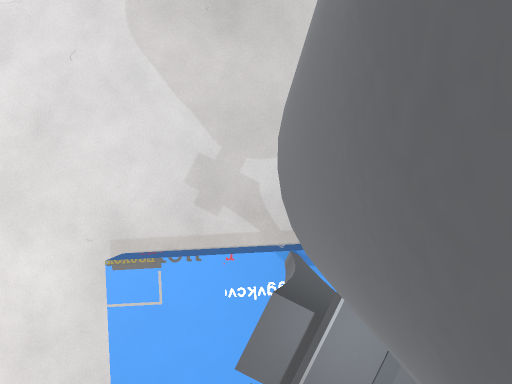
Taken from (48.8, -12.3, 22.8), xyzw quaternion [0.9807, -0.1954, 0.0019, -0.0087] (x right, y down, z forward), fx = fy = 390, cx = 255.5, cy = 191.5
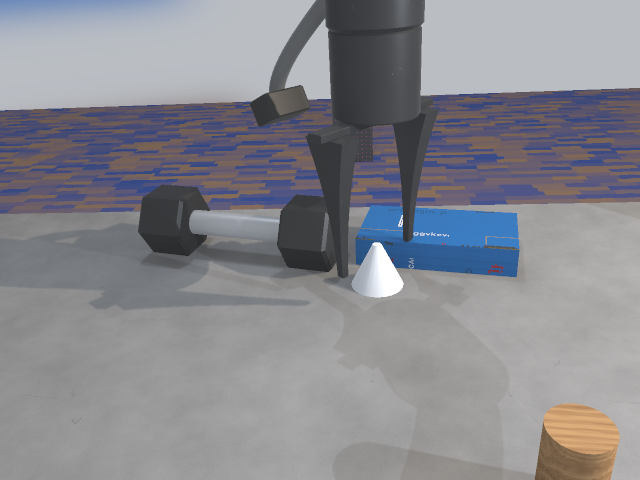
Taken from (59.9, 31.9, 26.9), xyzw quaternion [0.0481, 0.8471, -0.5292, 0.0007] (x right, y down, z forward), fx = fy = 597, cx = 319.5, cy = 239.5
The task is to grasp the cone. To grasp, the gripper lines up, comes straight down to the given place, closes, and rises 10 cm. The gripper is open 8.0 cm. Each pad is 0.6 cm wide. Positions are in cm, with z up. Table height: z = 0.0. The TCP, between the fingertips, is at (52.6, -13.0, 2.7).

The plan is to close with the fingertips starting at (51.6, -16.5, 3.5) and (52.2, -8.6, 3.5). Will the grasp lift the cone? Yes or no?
No
